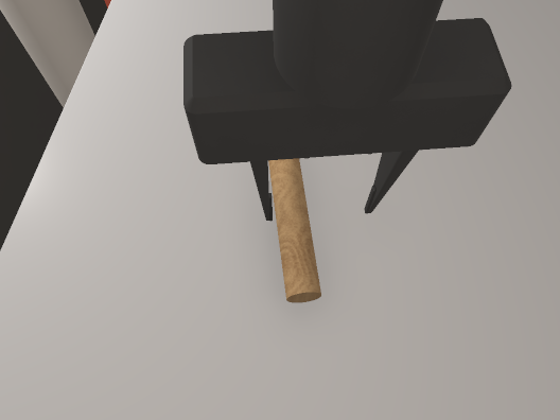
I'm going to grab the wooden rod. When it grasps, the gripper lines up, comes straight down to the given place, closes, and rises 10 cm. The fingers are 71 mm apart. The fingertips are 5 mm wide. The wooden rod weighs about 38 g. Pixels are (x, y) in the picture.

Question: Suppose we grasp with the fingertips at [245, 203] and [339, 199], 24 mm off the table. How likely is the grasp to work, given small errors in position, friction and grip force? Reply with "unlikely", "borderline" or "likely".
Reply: unlikely
